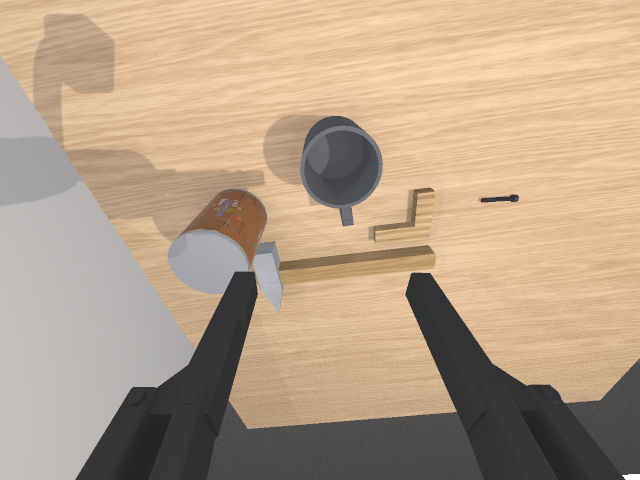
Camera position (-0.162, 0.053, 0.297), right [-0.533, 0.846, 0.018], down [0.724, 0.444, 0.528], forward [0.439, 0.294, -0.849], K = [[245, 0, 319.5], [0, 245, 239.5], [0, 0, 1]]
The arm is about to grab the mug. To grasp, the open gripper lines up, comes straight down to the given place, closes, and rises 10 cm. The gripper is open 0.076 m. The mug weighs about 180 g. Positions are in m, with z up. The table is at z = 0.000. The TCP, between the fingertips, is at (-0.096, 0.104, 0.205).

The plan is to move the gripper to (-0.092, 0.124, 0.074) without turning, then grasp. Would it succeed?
No

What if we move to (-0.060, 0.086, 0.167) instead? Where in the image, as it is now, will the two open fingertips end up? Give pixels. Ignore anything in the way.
(220, 268) and (334, 269)

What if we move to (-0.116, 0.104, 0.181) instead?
(281, 229) and (420, 231)
